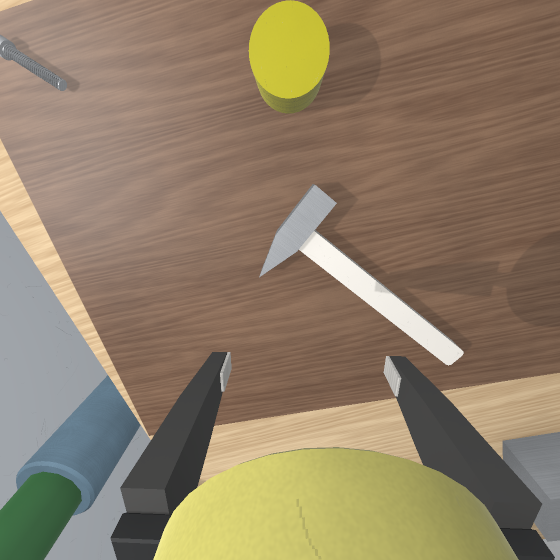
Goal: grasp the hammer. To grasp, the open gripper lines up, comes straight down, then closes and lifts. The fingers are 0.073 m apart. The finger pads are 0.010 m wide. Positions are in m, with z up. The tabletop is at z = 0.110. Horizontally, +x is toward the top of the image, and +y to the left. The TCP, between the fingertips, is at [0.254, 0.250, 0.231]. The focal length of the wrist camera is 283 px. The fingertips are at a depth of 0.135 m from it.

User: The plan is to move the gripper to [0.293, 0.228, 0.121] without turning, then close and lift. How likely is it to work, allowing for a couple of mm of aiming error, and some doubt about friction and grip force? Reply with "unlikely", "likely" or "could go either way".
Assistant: unlikely

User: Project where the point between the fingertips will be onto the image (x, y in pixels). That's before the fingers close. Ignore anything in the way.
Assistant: [328, 236]

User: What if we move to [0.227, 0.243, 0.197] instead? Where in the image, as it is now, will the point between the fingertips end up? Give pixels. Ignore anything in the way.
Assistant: [313, 365]

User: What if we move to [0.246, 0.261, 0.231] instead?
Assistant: [284, 375]

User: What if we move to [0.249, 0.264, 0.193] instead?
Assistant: [280, 330]

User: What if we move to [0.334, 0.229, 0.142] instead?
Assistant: [334, 182]

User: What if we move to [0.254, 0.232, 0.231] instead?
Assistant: [343, 362]

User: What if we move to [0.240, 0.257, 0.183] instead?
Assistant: [290, 334]

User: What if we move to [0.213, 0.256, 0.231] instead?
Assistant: [292, 428]

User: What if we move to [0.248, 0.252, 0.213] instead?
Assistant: [300, 350]
